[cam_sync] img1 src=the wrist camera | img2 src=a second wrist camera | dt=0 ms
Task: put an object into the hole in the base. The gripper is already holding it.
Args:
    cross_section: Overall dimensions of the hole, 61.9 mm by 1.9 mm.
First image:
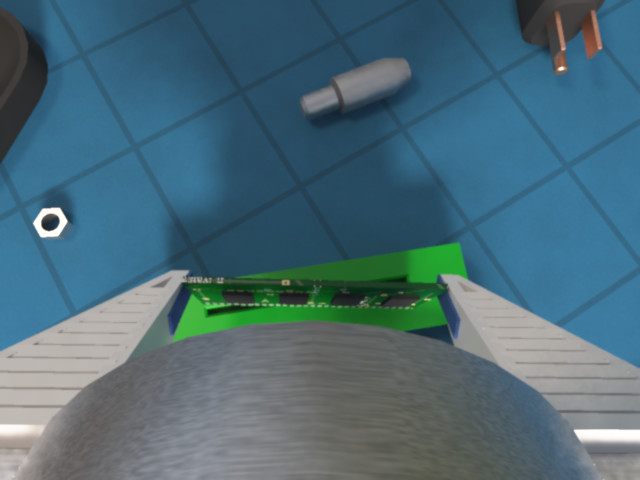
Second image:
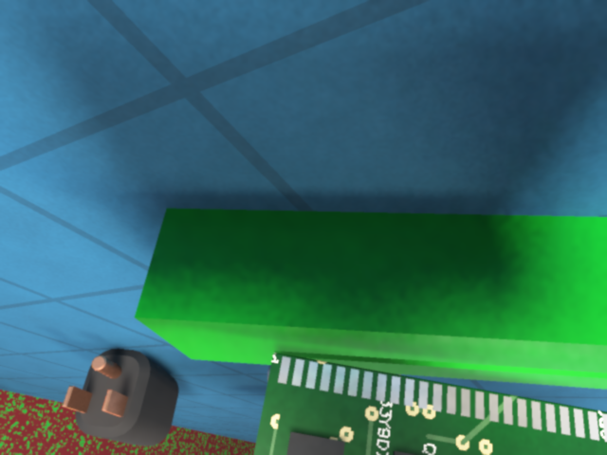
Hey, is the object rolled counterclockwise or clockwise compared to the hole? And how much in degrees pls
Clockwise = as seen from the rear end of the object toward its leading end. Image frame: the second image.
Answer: Clockwise, 10 degrees

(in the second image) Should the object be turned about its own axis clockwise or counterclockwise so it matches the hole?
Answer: Counterclockwise

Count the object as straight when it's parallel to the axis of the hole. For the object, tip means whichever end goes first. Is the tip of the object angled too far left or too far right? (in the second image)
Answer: Too far right

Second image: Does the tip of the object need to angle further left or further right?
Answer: Further left

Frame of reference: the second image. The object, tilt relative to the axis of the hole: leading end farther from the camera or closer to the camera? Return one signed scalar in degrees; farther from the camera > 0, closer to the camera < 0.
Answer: -2

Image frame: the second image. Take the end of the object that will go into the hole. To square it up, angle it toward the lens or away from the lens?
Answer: Away from the lens
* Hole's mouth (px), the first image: [308, 295]
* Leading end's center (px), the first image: [309, 304]
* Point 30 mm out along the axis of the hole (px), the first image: [307, 282]
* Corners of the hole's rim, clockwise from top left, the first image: [208, 308], [404, 277], [405, 283], [209, 314]
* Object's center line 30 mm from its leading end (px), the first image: [317, 285]
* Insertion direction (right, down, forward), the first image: [-0.03, 0.23, 0.97]
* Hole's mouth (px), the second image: [475, 366]
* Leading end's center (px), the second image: [482, 390]
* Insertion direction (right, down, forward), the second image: [0.10, -0.86, 0.49]
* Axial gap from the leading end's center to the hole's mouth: 4.0 mm
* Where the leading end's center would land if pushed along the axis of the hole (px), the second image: [480, 362]
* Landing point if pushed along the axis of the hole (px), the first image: [309, 305]
